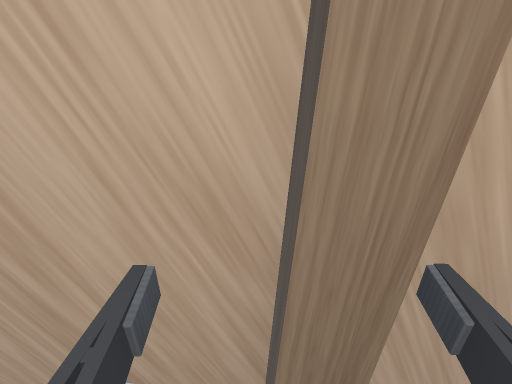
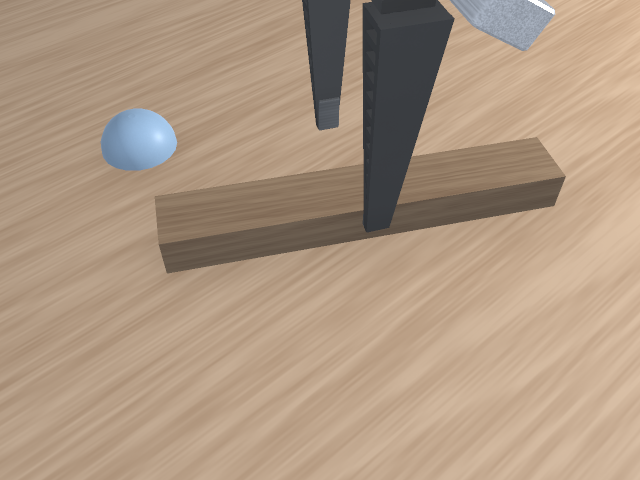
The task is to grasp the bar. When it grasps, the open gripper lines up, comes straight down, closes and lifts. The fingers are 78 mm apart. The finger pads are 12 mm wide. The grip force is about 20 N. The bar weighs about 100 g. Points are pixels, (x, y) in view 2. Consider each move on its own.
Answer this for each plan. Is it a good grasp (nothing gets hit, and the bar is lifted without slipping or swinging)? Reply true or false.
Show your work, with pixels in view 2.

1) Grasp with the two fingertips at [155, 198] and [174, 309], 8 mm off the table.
Way in: clear.
The fingers overlap it by 14 mm from their tips.
Width at the pads: 34 mm
Once gripped, the pads press on it head-on.
Weight: about 100 g
Center of mass: [362, 201], 106 mm horizontally from the middle of where it's gripped
The pads can hold that.
Answer: true

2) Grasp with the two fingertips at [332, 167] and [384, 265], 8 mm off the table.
Way in: clear.
The fingers overlap it by 14 mm from their tips.
Width at the pads: 34 mm
Once gripped, the pads press on it head-on.
Weight: about 100 g
Center of mass: [362, 201], 5 mm horizontally from the middle of where it's gripped
The pads can hold that.
Answer: true

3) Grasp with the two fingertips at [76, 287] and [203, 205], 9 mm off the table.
Way in: a finger hits the bar at [203, 189].
Answer: false

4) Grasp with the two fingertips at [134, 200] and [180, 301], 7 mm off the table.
Way in: clear.
The fingers overlap it by 16 mm from their tips.
They meet a corner or a slope.
That's too steep for friction to hold.
Answer: false

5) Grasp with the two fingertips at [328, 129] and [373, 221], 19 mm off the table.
Way in: clear.
The fingers overlap it by 4 mm from their tips.
Width at the pads: 33 mm
Once gripped, the pads press on it head-on.
Weight: about 100 g
Center of mass: [362, 201], 2 mm horizontally from the middle of where it's gripped
The pads can hold that.
Answer: true

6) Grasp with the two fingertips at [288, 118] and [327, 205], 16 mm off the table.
Way in: a finger hits the bar at [338, 195].
Answer: false
